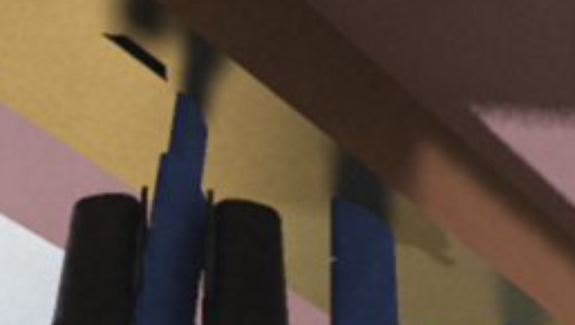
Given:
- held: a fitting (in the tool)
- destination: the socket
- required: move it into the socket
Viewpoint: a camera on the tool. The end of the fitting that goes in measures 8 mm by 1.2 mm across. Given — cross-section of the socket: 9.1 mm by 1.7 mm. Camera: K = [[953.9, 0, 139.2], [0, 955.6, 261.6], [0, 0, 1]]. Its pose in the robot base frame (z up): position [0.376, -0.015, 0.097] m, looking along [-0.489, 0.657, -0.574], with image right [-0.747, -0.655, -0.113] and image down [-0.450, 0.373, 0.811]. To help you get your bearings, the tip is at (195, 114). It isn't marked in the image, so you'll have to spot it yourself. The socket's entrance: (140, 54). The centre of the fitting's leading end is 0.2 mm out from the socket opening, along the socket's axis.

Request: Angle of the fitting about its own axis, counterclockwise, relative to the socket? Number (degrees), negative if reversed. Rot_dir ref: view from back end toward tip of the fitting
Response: -26
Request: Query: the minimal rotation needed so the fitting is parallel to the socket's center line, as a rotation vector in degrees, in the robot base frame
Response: [2, 0, 0]
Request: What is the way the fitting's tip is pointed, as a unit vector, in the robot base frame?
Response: [-0.01, -0.03, -1.00]
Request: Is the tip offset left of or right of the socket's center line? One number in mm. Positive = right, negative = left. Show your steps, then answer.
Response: Tip at (195, 114), socket at (140, 54)
Gap along the axis ≈ 0.2 mm
Pushed straight in, it lands at (195, 112)
Its miss has a component of 62.0 px right
Scale that way ≈ 9.42 px/mm
Offset = 62.0 / 9.42 = 6.6 mm
Answer: +6.6
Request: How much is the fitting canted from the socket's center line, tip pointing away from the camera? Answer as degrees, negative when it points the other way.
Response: -1
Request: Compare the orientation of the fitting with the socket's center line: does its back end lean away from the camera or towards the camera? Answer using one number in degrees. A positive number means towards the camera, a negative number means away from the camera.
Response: -1
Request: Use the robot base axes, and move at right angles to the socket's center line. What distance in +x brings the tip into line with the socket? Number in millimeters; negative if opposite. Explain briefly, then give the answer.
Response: Move right ≈ -6.6 mm, along [-0.80, -0.60, 0.00]
Move away from the camera ≈ -7.3 mm, along [-0.60, 0.80, 0.00]
x: -6.6 × -0.8 + -7.3 × -0.6 = 9.7 mm
Answer: +9.7
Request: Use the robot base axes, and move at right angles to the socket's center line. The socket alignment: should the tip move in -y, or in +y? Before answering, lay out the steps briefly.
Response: Move right ≈ -6.6 mm, along [-0.80, -0.60, 0.00]
Move away from the camera ≈ -7.3 mm, along [-0.60, 0.80, 0.00]
y: -6.6 × -0.6 + -7.3 × 0.8 = -1.9 mm
Answer: -y
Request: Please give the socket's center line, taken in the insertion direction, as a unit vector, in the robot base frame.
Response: [0.00, 0.00, -1.00]
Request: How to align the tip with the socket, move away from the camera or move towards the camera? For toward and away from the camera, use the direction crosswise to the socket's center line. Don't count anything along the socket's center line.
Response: towards
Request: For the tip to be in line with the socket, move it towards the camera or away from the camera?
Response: towards
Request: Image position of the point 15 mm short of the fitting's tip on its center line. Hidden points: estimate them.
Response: (179, 224)
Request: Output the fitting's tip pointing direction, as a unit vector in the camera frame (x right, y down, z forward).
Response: [0.14, -0.82, 0.56]
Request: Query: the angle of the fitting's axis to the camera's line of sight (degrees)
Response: 47
